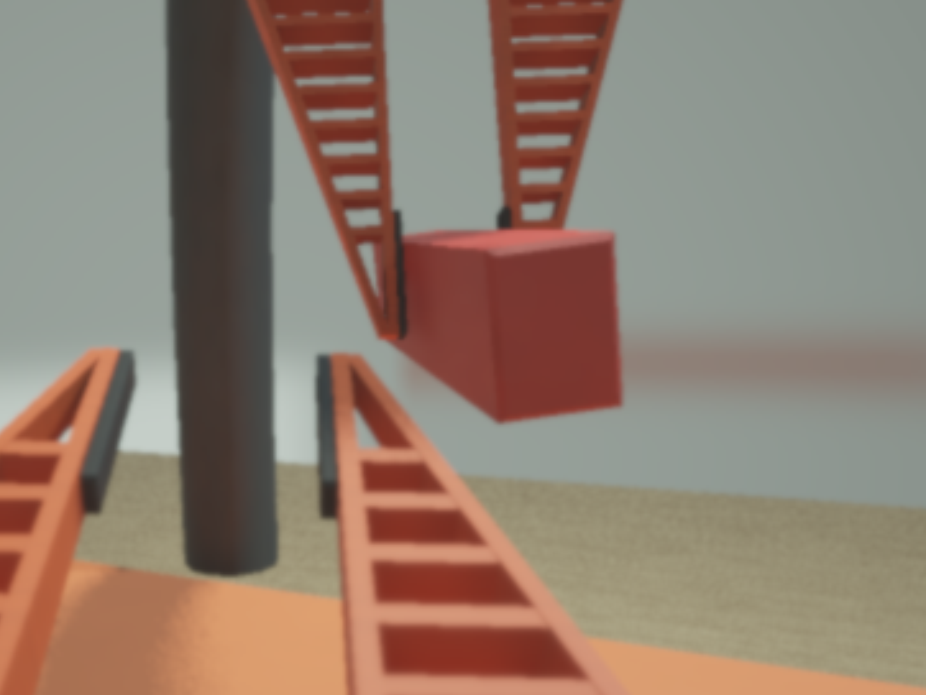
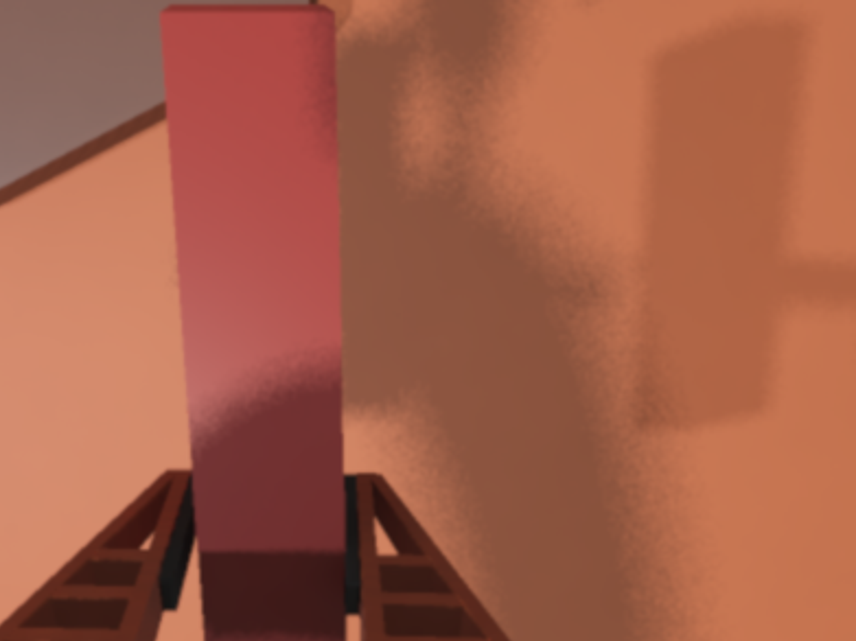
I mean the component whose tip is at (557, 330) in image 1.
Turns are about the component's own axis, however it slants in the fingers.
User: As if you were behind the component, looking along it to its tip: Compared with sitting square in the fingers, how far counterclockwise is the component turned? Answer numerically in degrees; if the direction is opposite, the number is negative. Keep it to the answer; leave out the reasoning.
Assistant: -6
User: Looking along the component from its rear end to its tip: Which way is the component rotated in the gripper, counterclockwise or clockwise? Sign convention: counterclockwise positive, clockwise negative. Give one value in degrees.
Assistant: -6
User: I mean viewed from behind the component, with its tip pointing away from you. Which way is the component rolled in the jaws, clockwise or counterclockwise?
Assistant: Clockwise
